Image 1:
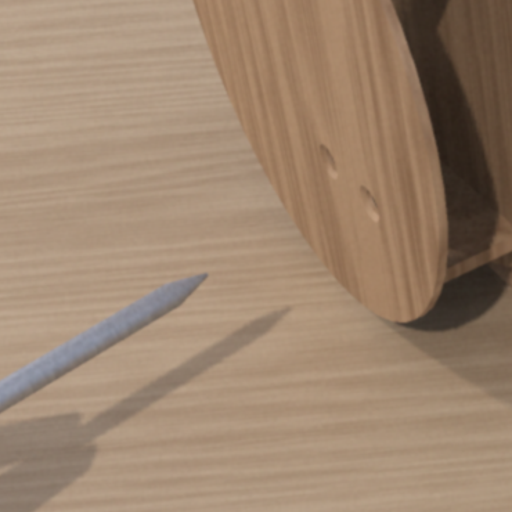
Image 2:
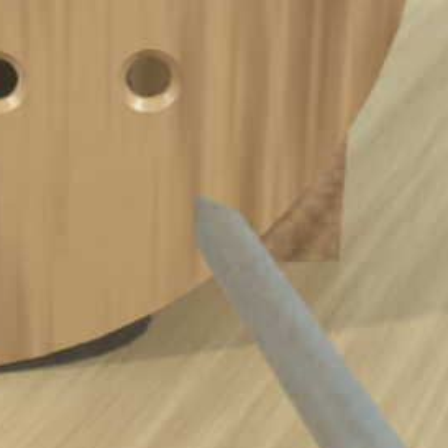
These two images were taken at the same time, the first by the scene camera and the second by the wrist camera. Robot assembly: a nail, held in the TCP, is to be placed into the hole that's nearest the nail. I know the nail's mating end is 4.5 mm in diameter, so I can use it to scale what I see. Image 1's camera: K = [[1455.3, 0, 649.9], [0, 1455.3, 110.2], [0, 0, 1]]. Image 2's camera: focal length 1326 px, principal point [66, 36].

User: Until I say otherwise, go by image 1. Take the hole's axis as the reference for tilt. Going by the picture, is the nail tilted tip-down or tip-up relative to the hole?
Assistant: tip-up

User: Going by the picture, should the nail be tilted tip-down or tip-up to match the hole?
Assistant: tip-down

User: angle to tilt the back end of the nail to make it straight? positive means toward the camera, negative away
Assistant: -6.0°

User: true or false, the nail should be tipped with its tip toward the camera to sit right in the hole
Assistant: true

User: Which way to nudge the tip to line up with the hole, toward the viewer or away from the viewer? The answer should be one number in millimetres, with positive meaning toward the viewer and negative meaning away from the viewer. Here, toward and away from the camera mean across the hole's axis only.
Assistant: -1

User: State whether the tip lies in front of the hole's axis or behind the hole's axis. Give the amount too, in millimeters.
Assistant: 1 mm in front
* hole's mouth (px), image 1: [369, 203]
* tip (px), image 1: [207, 274]
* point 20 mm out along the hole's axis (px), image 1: [268, 247]
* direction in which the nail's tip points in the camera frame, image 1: [0.70, -0.45, 0.56]
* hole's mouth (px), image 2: [149, 80]
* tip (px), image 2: [196, 196]
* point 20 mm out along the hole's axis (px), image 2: [170, 150]
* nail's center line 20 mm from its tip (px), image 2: [275, 317]
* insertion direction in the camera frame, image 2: [-0.04, -0.30, 0.95]
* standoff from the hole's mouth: 32 mm
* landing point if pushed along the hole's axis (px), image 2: [157, 75]
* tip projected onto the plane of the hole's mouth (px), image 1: [371, 203]

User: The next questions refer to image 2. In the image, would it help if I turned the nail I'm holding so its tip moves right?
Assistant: Yes

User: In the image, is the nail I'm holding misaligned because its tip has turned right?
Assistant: No

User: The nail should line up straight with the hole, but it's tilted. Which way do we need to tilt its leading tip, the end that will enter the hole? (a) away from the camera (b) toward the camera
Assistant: a
